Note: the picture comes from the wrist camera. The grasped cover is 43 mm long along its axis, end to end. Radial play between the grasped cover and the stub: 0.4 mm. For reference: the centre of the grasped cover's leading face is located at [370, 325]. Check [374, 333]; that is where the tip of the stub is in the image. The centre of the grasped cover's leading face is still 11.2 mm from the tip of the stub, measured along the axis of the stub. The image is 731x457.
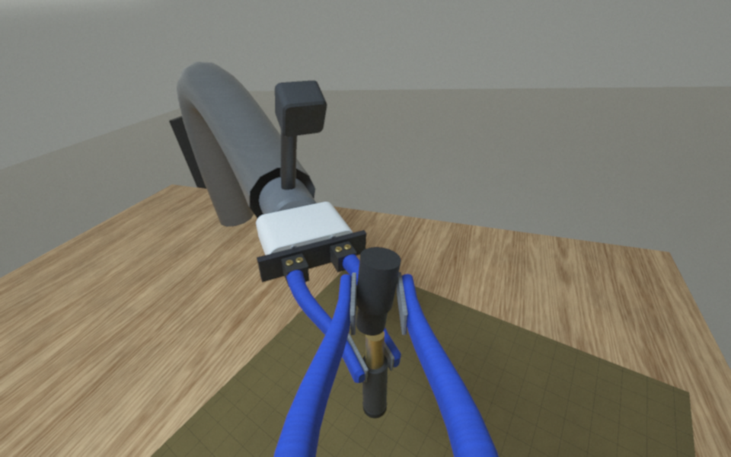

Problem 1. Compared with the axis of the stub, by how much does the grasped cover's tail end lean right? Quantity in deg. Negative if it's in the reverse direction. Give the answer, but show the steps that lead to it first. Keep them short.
Leading end at [370, 325]
30 mm back along its center line: [377, 280]
If it were straight, that would be at [370, 281]
The difference has a component of 7.1 px right
At about 2.02 px/mm, that's 7.1 / 2.02 = 3.5 mm
Its tail end leans asin(3.5 / 30) = 7° that way, so its leading end points left
=> 7

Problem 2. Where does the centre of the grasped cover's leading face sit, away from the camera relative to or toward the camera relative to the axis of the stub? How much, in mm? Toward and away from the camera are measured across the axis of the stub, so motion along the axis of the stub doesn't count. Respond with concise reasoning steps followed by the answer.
Leading end at [370, 325], stub at [374, 333]
Gap along the axis ≈ 11.2 mm
Pushed straight on, it lands at [370, 339]
Its miss has a component of 6.1 px toward the camera
Scale that way ≈ 1.39 px/mm
Offset = 6.1 / 1.39 = 4.4 mm
=> Toward, 4.4 mm
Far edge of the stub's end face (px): [374, 326]
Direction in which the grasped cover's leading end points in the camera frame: [-0.10, 0.88, 0.47]
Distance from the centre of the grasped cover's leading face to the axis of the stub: 5.0 mm
